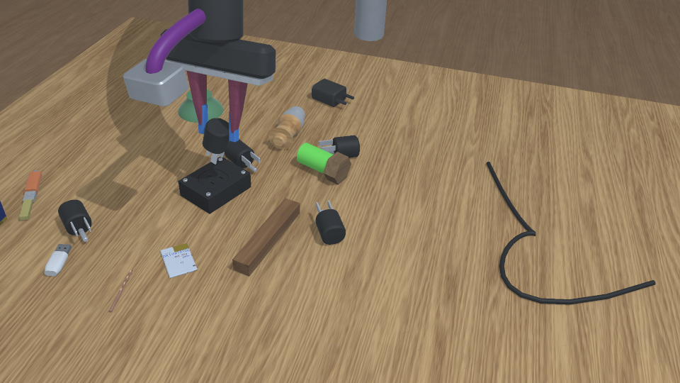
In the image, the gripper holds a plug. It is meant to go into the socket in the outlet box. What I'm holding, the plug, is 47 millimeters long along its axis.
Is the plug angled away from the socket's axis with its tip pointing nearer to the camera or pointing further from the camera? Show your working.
If it were straight, the plug would be seen about 55° from end-on
It's seen about 43° from end-on
Its top leans 55 - 43 = 12° nearer to the camera, so its tip points further from the camera
So: Further
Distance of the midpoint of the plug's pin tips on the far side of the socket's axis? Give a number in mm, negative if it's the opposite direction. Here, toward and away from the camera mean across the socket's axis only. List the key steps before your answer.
Tip at (212, 157), socket at (213, 177)
Gap along the axis ≈ 29.6 mm
Pushed straight in, it lands at (215, 179)
Its miss has a component of 1.2 px nearer to the camera
Scale that way ≈ 0.55 px/mm
Offset = 1.2 / 0.55 = 2.2 mm
So: -2.2
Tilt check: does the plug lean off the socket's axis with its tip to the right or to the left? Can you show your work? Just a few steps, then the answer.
Tip at (212, 157)
30 mm back along its center line: (216, 137)
If it were straight, that would be at (210, 133)
The difference has a component of 5.9 px to the right
At about 0.99 px/mm, that's 5.9 / 0.99 = 6.0 mm
Its top leans asin(6.0 / 30) = 12° that way, so its tip points to the left
So: Left
